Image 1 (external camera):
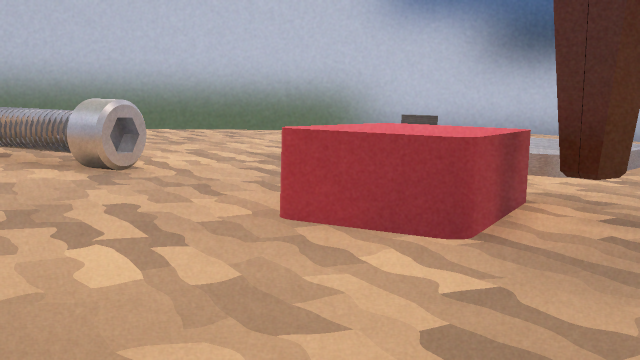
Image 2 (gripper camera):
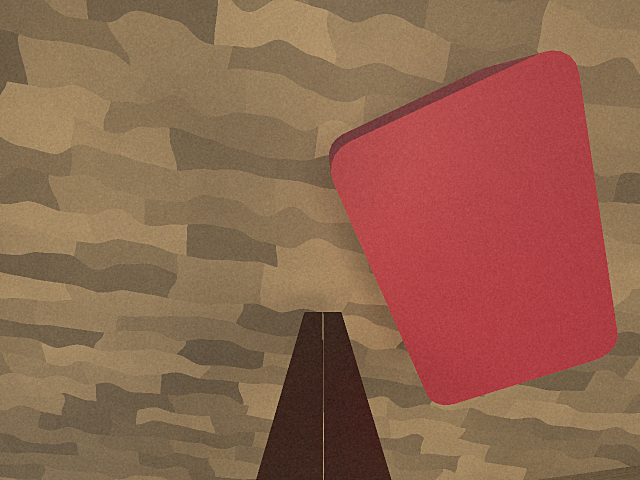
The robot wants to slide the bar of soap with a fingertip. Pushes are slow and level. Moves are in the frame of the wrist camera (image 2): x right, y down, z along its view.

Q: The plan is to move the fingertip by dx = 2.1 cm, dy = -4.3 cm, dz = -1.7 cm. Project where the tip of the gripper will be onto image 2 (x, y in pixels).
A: [398, 191]

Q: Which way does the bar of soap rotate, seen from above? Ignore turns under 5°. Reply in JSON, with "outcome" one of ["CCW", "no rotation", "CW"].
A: {"outcome": "CW"}
